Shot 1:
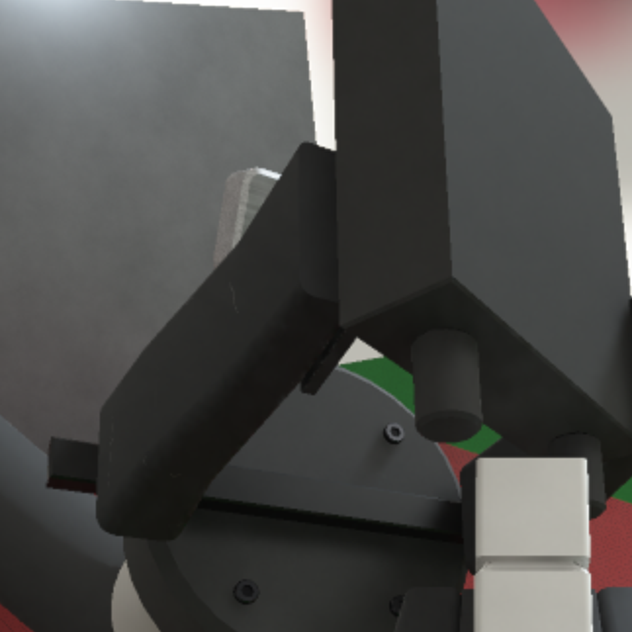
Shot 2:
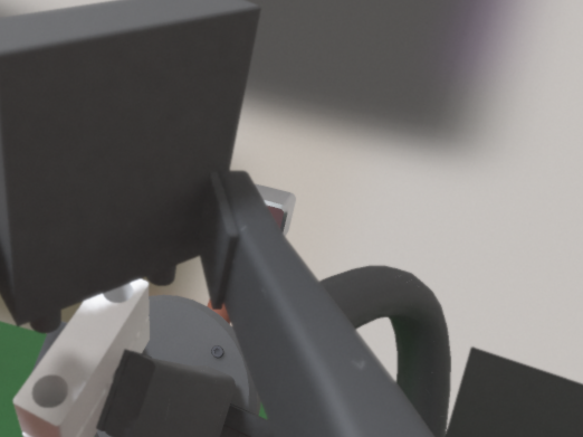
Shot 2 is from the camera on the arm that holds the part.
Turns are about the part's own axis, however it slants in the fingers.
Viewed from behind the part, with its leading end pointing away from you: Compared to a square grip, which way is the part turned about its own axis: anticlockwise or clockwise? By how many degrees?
29° anticlockwise
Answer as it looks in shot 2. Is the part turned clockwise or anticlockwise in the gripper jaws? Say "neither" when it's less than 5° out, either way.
Anticlockwise
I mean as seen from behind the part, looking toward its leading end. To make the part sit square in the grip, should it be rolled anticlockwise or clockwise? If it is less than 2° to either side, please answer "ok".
Clockwise
